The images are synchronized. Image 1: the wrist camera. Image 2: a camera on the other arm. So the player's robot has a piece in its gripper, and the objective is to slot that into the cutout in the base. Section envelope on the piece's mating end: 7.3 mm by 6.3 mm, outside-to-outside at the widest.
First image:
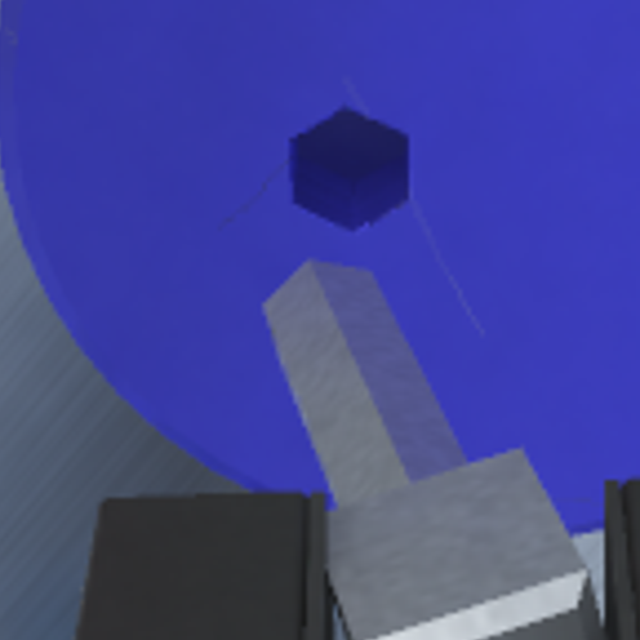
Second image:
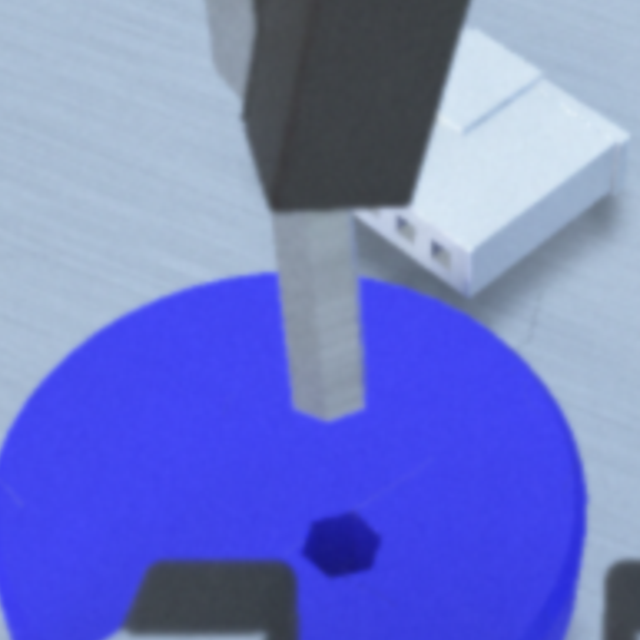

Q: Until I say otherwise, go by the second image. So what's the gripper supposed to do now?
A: Tilt the piece's rear end 3° right and 11° to the near side, pivoting on its tip. Roll it 12° clockwise, as seen from its rear end. Move the piece 0.6 mm right and 1.0 mm to the far side. Then push it straight in.
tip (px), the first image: (325, 317)
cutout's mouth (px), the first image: (349, 170)
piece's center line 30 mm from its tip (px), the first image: (432, 554)
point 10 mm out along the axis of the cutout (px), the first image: (346, 228)
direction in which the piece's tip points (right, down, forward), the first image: [-0.17, -0.32, 0.93]
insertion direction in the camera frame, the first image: [0.02, -0.34, 0.94]
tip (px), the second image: (330, 394)
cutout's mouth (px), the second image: (341, 544)
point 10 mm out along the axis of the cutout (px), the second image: (339, 486)
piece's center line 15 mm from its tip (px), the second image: (317, 260)
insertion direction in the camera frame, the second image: [-0.03, 0.62, 0.79]
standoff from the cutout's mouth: 25.4 mm
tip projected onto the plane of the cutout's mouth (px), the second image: (336, 552)
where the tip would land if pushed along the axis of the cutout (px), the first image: (334, 159)
